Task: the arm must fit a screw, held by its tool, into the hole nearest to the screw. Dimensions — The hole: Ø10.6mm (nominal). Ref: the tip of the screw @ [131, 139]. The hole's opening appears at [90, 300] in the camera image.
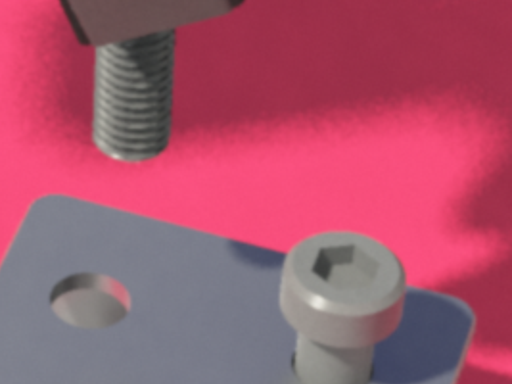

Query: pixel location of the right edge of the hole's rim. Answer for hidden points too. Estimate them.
[130, 304]
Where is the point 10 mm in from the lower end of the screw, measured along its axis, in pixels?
[134, 77]
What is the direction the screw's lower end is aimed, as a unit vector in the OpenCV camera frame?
[0.01, 0.83, 0.56]
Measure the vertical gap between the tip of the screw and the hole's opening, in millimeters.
28.2
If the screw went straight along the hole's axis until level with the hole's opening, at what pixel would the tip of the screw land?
[118, 301]
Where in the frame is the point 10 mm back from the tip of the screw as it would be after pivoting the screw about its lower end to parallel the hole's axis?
[136, 78]
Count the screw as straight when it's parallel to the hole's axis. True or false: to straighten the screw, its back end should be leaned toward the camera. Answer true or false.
true
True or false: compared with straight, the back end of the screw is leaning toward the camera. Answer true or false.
false
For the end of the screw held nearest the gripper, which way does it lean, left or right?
left
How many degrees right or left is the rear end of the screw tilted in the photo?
2° left.
